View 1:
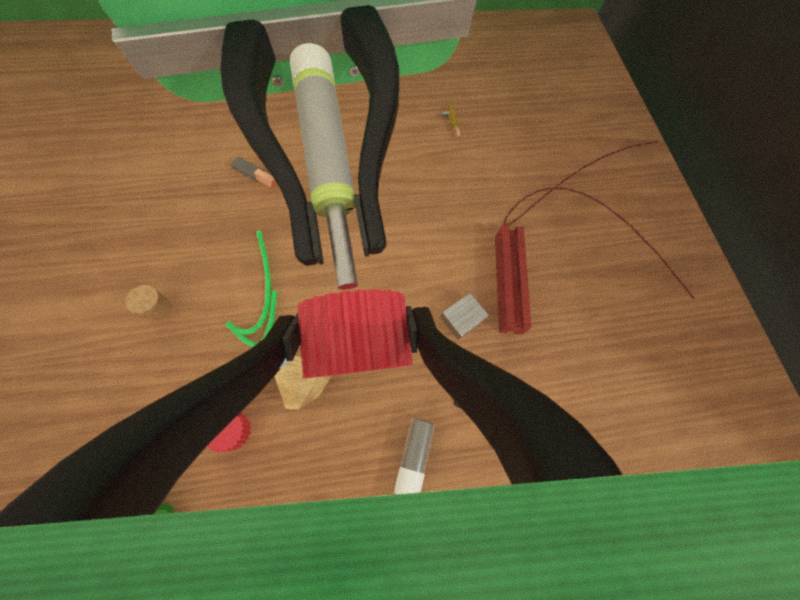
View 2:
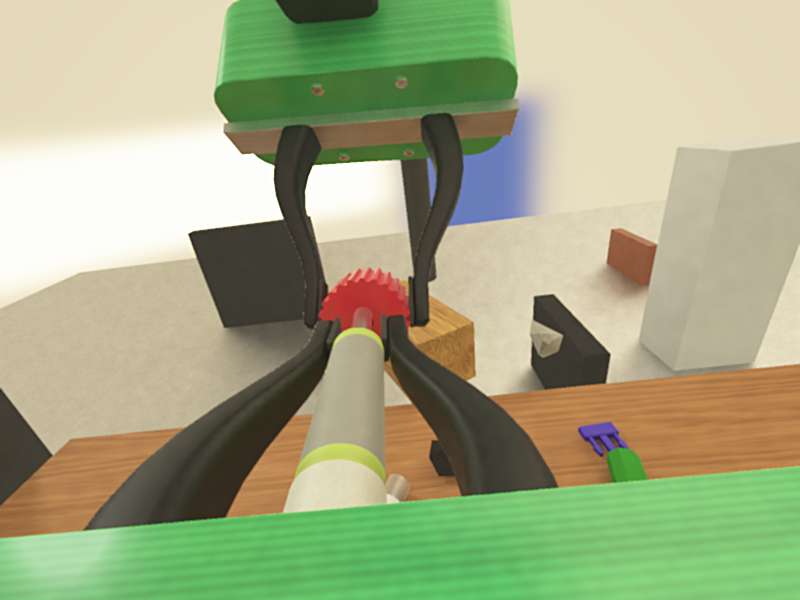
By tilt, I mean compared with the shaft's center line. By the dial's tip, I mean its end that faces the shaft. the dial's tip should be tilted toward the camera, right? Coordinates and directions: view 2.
no

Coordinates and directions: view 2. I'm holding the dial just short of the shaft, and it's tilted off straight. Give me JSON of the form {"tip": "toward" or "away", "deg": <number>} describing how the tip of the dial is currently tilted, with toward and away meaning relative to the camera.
{"tip": "toward", "deg": 3}

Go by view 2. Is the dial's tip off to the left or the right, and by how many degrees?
The left, 5°

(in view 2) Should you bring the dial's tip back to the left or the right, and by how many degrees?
The right, 5°

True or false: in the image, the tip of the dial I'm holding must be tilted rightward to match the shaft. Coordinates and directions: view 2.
True

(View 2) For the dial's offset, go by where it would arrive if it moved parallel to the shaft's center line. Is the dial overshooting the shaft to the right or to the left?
right

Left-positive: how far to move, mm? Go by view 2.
0.7 mm

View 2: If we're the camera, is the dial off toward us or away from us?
away from us

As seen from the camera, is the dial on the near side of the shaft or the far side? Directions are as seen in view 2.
far
